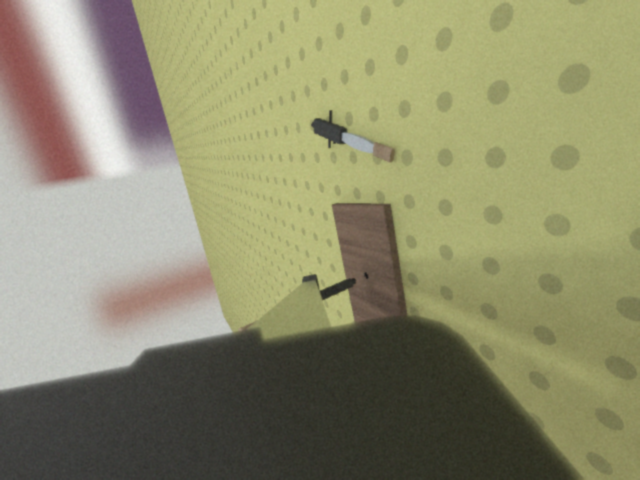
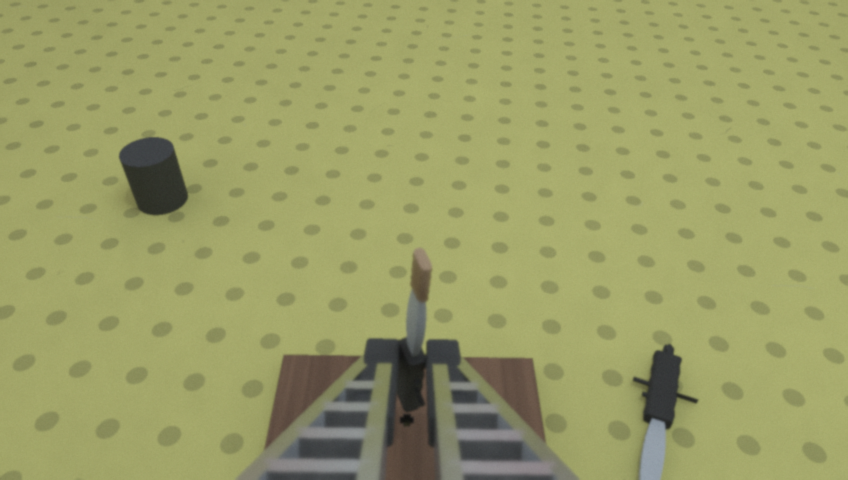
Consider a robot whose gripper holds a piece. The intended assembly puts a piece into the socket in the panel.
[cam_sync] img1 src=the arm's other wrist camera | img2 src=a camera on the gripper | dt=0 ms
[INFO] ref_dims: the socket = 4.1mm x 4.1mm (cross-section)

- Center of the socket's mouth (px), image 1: (366, 275)
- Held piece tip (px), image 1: (355, 280)
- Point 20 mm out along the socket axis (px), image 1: (337, 287)
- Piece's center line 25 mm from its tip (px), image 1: (319, 295)
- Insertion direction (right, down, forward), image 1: [0.85, -0.29, 0.44]
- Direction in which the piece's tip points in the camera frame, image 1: [0.80, -0.25, 0.55]
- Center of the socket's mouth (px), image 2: (406, 419)
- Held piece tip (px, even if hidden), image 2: (406, 405)
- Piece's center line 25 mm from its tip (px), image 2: (411, 363)
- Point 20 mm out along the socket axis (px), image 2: (407, 381)
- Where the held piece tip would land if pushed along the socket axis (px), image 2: (406, 420)
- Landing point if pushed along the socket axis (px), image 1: (366, 275)

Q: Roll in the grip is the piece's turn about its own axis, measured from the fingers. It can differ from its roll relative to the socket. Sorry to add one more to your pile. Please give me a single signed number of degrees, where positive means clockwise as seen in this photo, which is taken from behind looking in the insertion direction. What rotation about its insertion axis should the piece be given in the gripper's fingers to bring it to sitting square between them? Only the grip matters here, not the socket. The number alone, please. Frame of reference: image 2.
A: 22

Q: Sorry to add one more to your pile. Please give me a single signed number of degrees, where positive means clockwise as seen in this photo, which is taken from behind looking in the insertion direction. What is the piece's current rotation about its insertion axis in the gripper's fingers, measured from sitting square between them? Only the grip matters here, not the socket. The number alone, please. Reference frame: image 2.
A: -22

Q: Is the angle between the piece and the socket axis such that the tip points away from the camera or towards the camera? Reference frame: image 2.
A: Away

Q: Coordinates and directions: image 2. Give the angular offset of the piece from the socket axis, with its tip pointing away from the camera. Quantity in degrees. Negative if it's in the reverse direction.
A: +7

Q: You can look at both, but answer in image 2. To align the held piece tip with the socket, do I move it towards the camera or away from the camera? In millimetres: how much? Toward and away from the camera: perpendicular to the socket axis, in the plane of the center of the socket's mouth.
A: 0.1 mm away

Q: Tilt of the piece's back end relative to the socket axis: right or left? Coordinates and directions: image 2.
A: Right

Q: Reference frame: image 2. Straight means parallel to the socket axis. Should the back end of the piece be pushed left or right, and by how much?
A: Left, 3°

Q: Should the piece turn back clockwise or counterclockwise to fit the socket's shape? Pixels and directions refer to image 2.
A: clockwise

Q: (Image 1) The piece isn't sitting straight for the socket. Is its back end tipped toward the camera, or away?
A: Toward

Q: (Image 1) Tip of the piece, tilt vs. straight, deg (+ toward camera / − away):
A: -7°
